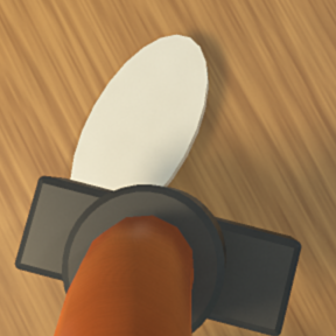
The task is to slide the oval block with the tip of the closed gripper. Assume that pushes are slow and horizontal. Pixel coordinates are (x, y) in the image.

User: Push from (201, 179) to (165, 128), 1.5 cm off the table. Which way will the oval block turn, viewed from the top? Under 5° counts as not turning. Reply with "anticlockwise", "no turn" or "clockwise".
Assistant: anticlockwise
